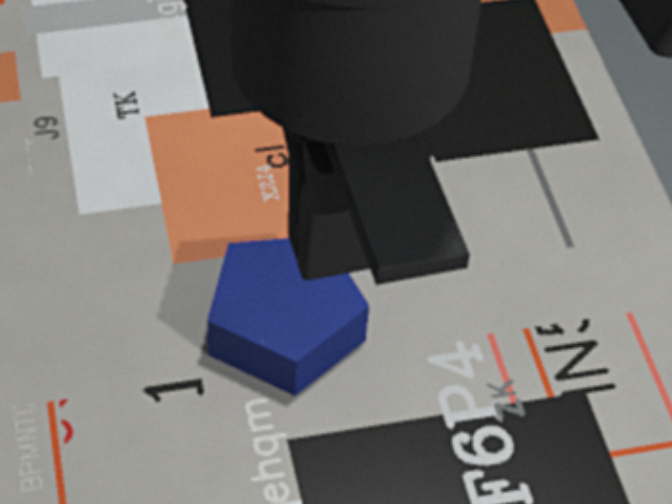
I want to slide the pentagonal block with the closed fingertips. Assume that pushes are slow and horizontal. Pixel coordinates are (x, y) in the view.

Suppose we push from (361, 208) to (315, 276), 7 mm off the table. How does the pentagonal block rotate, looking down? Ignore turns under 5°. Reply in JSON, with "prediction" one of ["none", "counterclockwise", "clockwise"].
{"prediction": "none"}
